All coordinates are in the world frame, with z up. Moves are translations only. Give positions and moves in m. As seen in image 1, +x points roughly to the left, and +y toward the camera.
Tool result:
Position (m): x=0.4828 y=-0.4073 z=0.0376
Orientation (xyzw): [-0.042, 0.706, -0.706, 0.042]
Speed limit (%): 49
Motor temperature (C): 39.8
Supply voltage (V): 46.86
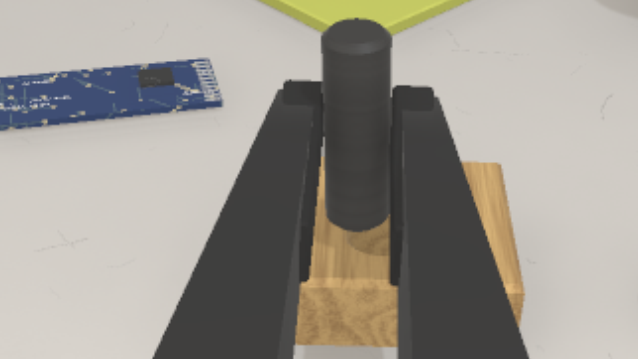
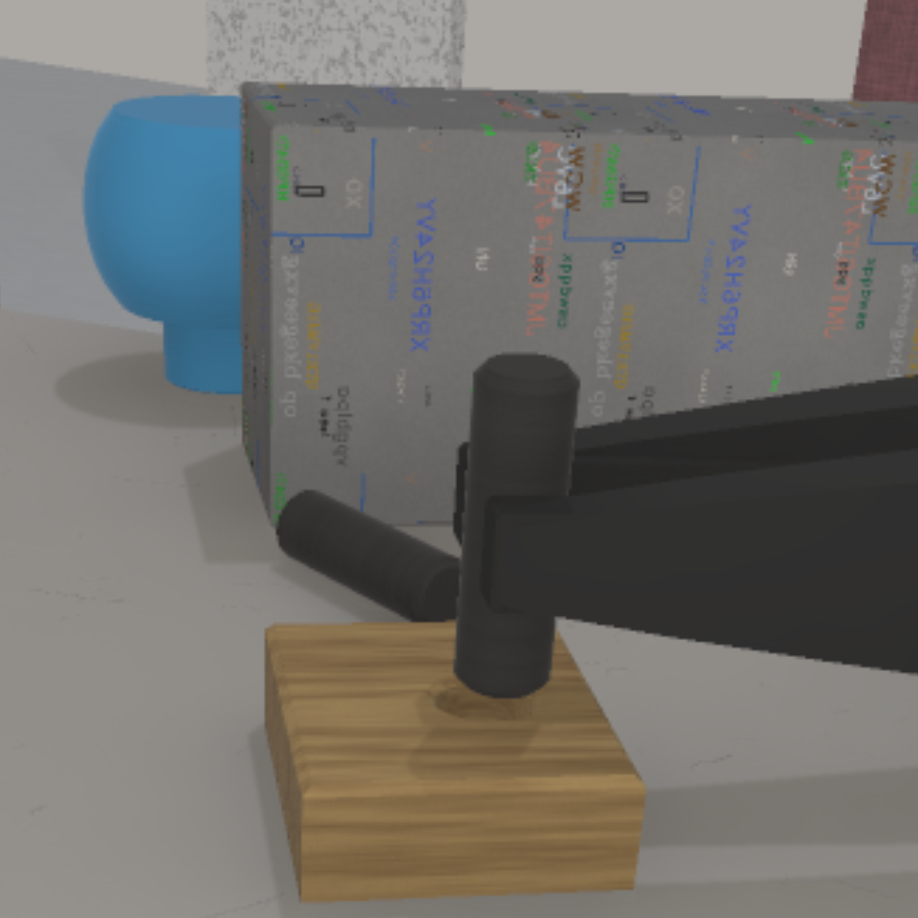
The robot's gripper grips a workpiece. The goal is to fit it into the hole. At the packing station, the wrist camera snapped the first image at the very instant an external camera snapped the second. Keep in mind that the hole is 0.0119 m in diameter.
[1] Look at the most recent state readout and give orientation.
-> [-0.042, 0.706, -0.706, 0.042]

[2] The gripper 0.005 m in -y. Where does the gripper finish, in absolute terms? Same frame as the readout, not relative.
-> x=0.4828 y=-0.4123 z=0.0376

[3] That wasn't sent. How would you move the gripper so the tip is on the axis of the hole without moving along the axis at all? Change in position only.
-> x=-0.0041 y=-0.0015 z=0.0000
